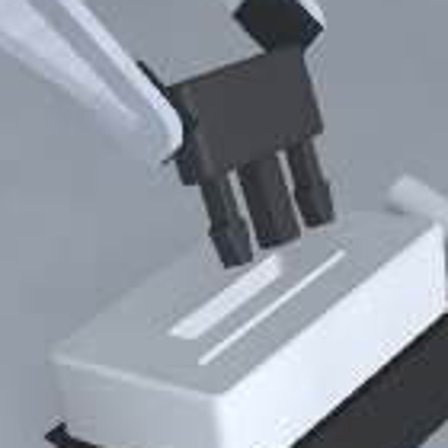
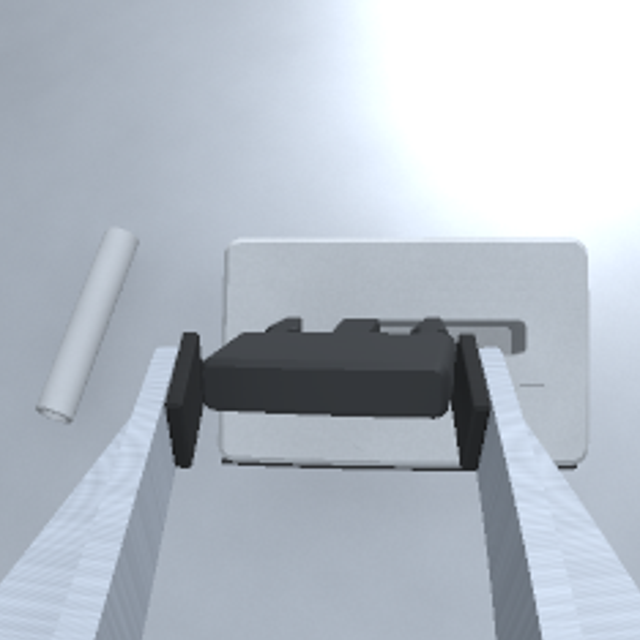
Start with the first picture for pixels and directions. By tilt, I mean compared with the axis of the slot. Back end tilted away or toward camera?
away

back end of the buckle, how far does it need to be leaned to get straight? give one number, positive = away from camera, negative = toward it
-18°

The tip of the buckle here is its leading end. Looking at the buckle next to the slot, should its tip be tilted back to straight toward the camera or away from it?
Its tip should be tilted back away from the camera.

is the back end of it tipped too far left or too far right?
left

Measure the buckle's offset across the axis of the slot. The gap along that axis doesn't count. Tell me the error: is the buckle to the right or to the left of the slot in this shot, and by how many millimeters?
To the right, 10.1 millimeters

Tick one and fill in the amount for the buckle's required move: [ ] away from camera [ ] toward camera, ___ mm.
Toward camera, 10.7 mm

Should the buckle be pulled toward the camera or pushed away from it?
pulled
